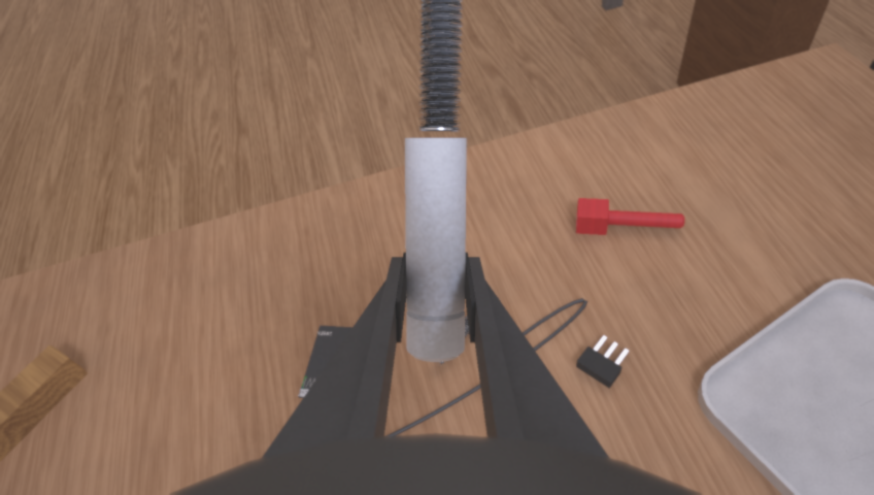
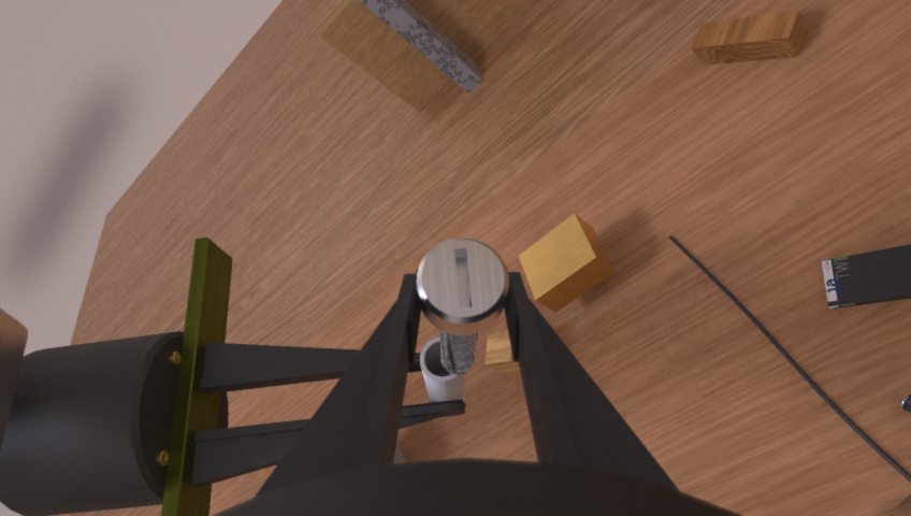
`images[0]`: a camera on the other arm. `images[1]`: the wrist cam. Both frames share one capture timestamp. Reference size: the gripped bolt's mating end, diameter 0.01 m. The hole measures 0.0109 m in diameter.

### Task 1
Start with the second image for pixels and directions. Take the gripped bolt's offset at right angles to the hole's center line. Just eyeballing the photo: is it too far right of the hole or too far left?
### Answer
It's too far right.
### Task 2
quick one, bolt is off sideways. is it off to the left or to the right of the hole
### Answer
to the right
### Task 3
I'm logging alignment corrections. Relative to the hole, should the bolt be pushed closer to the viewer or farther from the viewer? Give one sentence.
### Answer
It should be pushed farther from the viewer.
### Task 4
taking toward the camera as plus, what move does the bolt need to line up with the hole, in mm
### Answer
-1 mm
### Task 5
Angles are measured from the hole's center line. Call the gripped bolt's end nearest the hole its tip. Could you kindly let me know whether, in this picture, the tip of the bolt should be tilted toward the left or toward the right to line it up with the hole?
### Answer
The tip should be tilted toward the right.
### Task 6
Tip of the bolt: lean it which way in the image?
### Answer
Right
